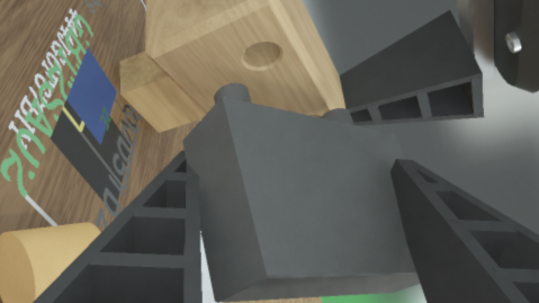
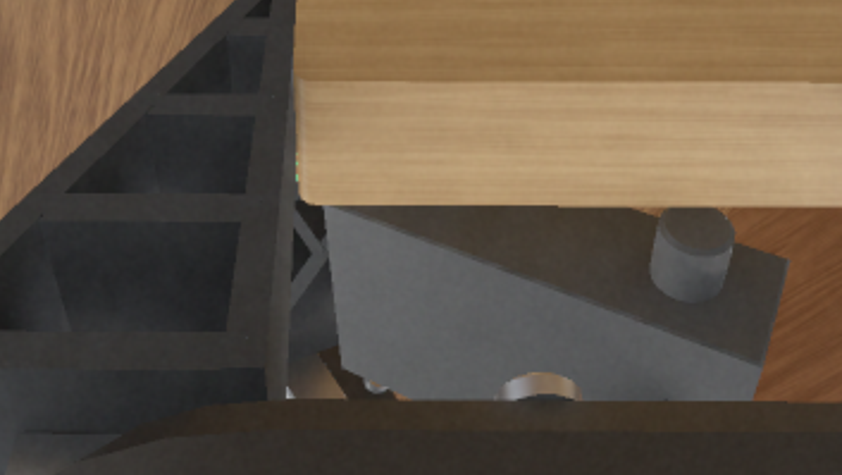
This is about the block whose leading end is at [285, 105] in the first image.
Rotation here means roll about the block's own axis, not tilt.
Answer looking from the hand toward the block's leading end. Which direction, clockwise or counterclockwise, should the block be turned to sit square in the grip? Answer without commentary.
counterclockwise
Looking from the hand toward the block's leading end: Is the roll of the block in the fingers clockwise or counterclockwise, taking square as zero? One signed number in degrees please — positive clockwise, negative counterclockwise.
+28
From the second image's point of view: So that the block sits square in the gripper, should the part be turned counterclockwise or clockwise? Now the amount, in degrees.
28° clockwise
